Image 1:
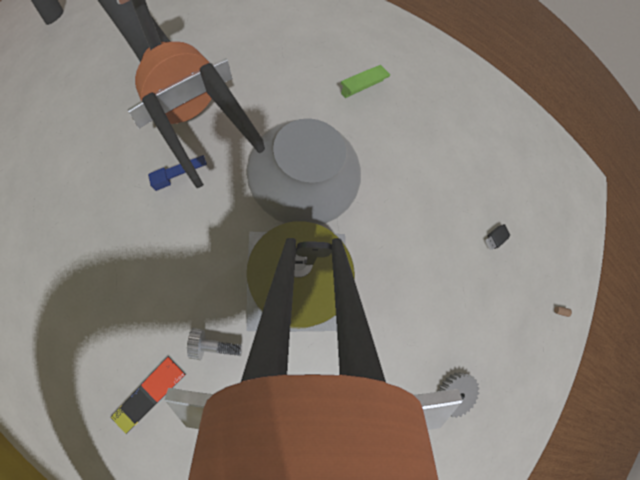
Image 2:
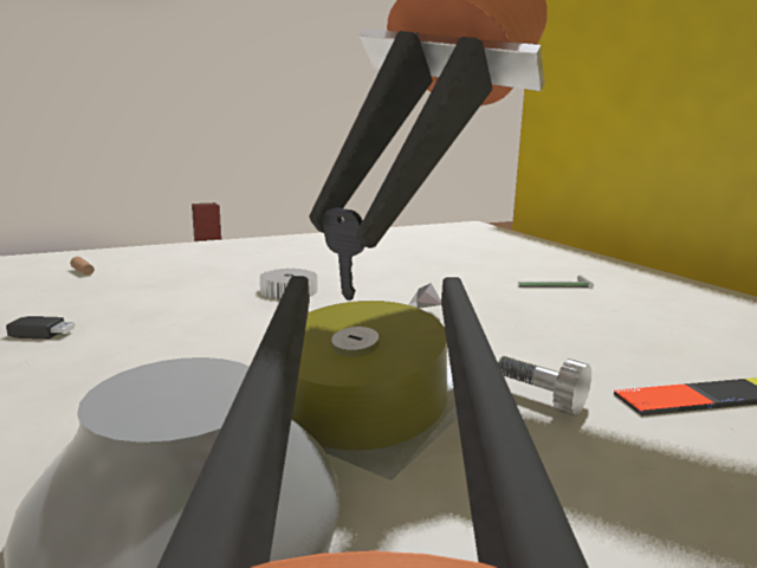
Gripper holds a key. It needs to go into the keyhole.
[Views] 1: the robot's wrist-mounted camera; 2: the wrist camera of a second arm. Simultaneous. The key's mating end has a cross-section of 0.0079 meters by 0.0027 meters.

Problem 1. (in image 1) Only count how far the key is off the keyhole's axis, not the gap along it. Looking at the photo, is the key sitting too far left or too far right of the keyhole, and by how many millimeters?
Too far right, 5.8 mm
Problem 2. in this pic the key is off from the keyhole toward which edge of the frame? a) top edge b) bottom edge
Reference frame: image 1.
b
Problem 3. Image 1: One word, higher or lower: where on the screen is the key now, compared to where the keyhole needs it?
lower
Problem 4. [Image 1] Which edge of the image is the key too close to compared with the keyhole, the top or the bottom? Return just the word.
bottom
